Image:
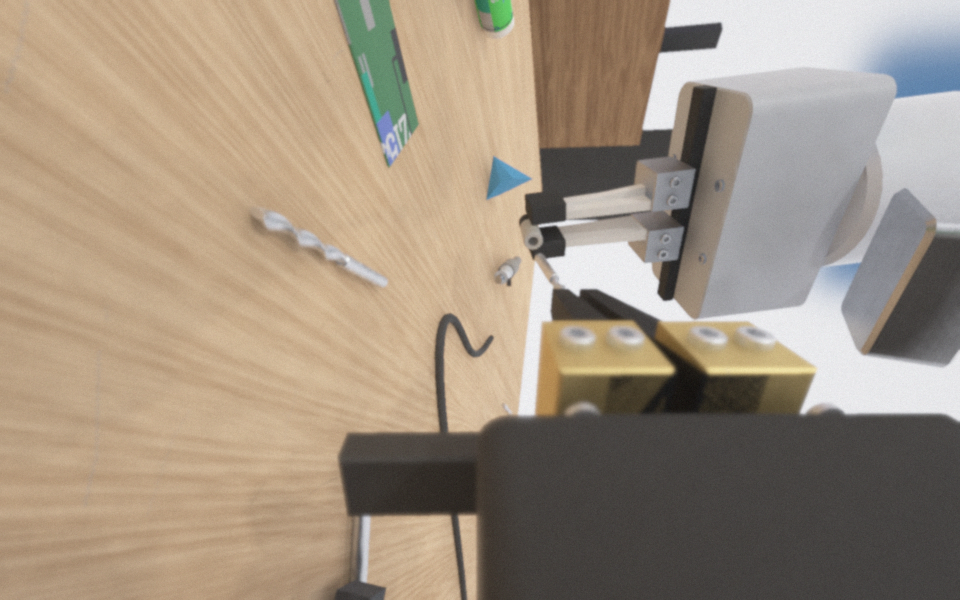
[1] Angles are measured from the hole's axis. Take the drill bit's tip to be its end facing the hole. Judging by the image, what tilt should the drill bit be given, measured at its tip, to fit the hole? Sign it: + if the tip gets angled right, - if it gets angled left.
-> 6°
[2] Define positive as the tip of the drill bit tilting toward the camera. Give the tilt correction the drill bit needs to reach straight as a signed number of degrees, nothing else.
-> 8
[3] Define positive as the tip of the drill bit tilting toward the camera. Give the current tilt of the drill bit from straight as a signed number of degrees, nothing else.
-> -8
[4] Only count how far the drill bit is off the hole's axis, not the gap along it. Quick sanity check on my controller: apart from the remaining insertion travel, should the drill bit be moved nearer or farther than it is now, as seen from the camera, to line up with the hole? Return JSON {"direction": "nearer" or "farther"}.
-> {"direction": "nearer"}
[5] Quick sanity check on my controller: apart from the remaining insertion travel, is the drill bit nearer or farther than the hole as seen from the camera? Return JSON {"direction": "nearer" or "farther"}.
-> {"direction": "farther"}
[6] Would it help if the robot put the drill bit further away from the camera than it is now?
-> No
